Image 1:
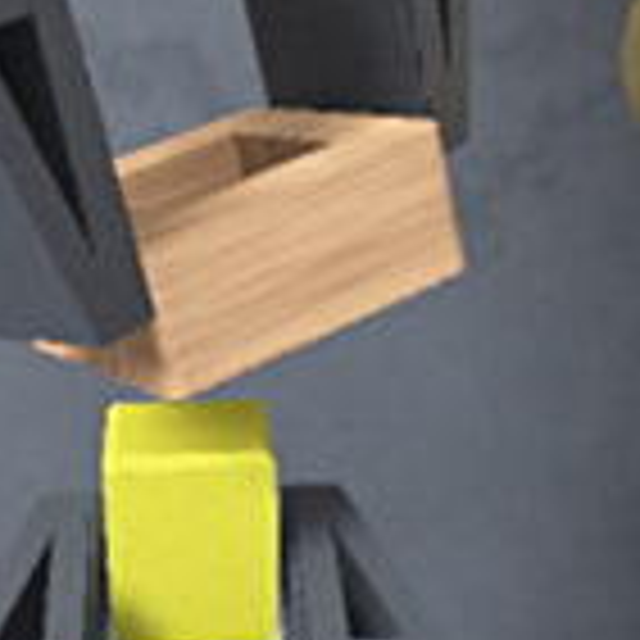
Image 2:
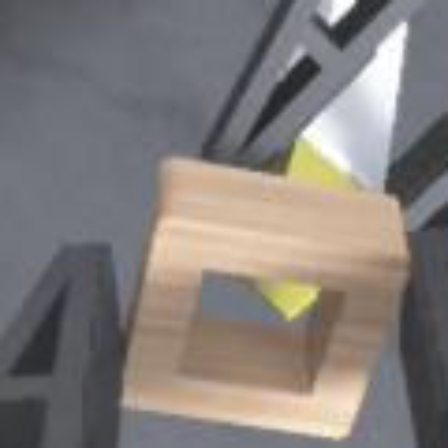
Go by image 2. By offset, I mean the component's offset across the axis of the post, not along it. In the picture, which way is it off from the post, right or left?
left

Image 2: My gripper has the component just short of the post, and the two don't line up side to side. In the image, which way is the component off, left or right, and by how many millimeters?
Left, 3.2 mm

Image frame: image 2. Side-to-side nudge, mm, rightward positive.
3.2 mm

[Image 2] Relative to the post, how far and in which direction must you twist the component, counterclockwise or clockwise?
Twist it 29° clockwise.

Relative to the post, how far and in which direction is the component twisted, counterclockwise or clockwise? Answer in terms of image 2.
It's twisted 29° counterclockwise.

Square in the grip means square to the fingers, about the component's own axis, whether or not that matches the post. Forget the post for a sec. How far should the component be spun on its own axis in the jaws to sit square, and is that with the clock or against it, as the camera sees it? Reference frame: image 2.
15 degrees against the clock

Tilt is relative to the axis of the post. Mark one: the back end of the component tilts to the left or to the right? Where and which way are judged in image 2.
right

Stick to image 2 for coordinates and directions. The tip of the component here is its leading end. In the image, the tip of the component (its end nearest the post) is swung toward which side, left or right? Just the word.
left

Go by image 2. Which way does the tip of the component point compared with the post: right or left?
Left

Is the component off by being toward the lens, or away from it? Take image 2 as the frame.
Toward the lens, 3.7 mm.

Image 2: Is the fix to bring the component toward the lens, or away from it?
Away from the lens, 3.7 mm.

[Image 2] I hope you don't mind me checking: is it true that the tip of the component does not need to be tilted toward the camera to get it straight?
Yes

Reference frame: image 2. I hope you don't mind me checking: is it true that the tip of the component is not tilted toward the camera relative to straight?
No

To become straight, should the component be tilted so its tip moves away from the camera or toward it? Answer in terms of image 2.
It should be tilted so its tip moves away from the camera.
